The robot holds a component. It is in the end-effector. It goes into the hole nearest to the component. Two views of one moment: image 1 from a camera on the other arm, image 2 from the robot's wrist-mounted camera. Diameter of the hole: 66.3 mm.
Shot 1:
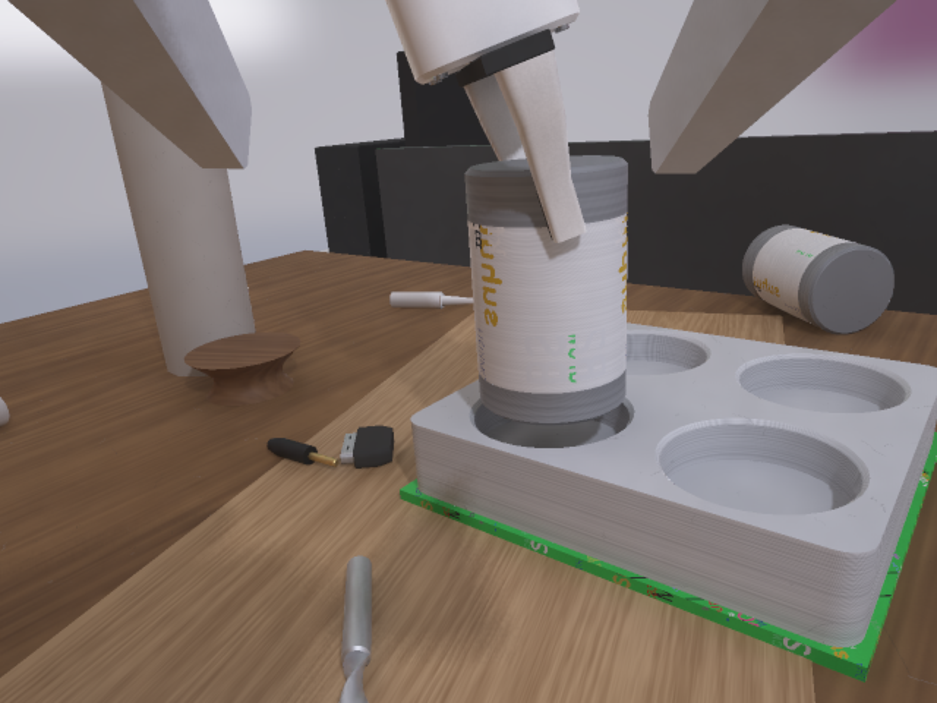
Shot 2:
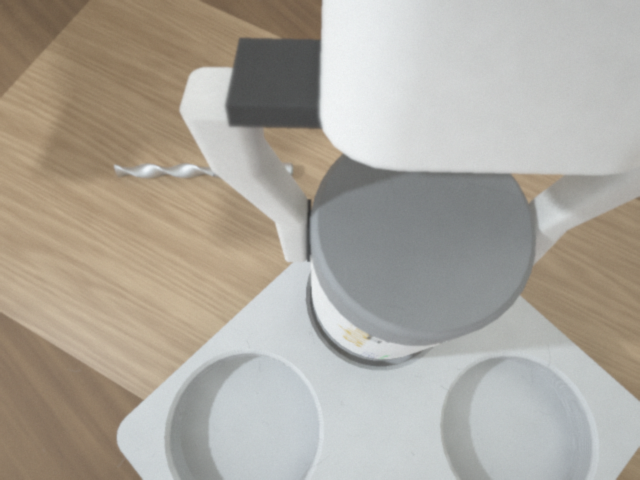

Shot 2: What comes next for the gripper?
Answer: It's lined up and straight, so guide it straight in.
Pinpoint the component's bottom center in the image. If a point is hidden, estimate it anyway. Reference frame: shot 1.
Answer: (552, 396)
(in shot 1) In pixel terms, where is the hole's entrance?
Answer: (550, 410)
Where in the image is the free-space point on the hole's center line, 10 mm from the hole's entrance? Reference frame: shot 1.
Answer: (550, 388)
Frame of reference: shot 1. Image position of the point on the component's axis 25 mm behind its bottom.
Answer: (550, 340)
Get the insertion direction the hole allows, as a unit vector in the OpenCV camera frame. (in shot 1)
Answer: [0.07, 0.94, 0.34]
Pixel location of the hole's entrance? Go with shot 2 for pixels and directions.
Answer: (377, 295)
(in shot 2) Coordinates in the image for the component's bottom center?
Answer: (376, 293)
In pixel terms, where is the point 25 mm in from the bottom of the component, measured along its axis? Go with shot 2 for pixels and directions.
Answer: (384, 281)
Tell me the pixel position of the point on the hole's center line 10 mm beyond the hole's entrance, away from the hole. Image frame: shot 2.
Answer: (380, 291)
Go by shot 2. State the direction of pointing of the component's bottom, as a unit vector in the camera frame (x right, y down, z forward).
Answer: [-0.01, 0.31, 0.95]
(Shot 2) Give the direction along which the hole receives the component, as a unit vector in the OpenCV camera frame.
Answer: [-0.01, 0.31, 0.95]
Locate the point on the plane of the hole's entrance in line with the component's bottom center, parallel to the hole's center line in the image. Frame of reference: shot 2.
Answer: (375, 296)
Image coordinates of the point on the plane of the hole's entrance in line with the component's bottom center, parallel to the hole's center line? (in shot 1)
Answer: (552, 411)
